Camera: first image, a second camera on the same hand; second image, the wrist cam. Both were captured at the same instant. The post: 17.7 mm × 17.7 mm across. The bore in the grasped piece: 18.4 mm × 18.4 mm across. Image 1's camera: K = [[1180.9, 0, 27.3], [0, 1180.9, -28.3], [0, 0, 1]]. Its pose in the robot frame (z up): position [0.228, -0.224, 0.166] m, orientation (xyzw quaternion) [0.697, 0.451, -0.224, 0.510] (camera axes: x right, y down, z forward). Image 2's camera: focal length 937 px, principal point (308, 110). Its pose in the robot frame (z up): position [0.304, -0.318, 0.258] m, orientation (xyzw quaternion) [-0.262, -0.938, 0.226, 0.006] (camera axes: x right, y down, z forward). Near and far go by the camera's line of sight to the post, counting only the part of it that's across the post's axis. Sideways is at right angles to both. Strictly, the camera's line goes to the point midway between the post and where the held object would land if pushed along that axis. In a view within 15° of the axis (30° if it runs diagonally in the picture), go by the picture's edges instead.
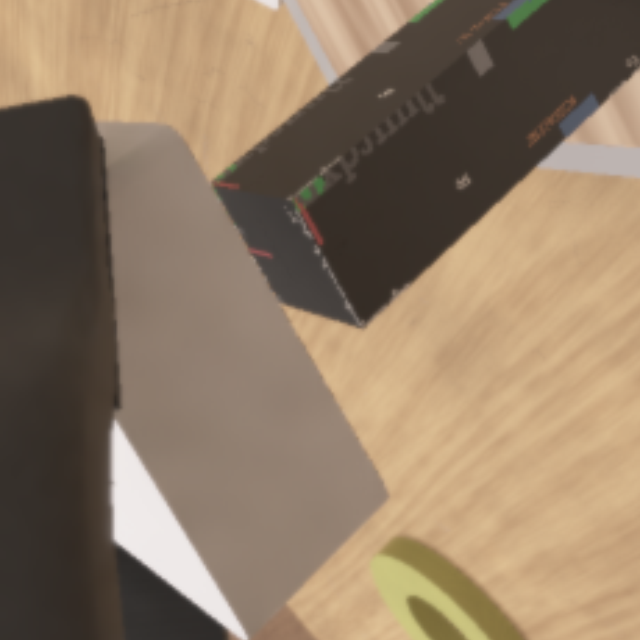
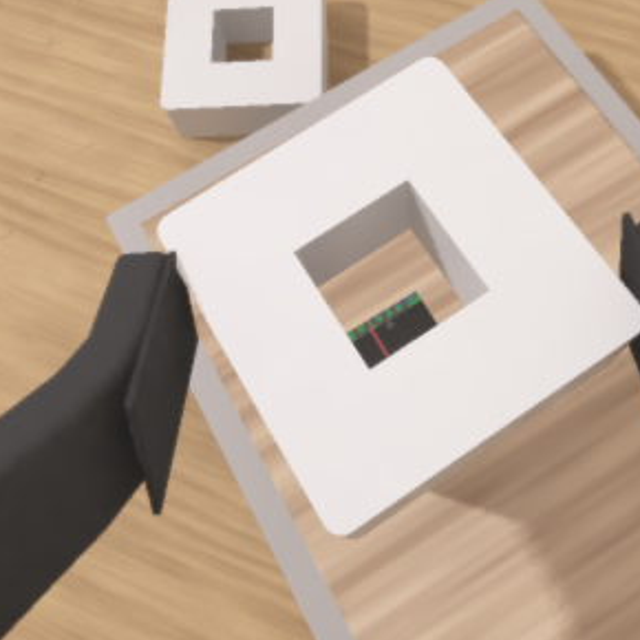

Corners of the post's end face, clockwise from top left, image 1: (205, 185), (291, 200), (363, 329), (271, 301)
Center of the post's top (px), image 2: (399, 366)
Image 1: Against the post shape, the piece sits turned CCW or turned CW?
CCW
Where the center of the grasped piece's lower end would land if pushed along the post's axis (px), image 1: (242, 227)
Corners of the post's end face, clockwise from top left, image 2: (322, 347), (416, 290), (478, 386), (380, 447)
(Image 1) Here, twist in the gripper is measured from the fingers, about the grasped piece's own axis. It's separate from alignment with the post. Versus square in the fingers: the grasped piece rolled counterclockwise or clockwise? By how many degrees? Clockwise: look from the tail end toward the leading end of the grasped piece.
29.9 deg counterclockwise
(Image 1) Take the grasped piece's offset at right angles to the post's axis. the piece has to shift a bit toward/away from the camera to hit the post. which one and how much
toward, 4 mm
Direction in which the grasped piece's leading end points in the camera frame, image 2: [0.11, 0.44, 0.89]
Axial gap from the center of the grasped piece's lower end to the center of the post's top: 11 mm
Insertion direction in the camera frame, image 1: [0.77, -0.51, 0.38]
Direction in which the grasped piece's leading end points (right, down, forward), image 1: [0.78, -0.51, 0.37]
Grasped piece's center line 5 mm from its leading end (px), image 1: (144, 309)
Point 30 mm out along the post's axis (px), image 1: (90, 419)
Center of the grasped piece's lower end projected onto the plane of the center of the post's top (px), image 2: (396, 326)
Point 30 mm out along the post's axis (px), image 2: (394, 324)
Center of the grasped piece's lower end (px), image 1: (175, 283)
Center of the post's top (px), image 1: (280, 254)
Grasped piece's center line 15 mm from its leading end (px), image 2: (391, 282)
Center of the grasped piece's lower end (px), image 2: (394, 310)
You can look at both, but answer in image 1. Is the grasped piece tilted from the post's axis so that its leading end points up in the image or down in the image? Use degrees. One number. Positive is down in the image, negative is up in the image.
0.4
